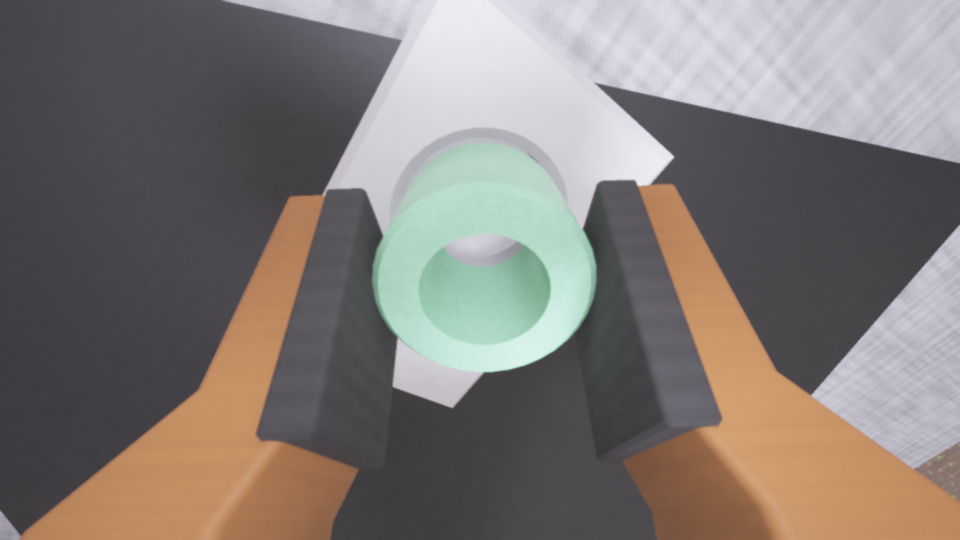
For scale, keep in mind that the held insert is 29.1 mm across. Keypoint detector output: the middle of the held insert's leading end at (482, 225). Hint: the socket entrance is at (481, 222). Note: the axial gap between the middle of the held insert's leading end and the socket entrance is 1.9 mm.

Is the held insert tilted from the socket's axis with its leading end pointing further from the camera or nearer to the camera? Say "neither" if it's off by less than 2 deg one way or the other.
further

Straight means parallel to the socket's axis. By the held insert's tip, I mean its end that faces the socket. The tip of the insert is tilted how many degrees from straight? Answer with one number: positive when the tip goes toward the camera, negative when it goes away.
-2°

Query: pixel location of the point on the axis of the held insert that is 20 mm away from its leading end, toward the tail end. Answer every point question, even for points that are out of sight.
(484, 284)

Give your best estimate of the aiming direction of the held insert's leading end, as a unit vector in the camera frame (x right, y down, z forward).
[-0.02, -0.50, 0.86]

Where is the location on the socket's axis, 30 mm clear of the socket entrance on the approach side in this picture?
(514, 322)

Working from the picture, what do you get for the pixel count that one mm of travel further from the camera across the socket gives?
4.9

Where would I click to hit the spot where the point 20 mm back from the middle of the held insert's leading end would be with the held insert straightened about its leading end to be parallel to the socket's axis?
(502, 284)

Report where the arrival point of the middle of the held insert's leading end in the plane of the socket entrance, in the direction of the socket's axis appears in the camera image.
(481, 221)
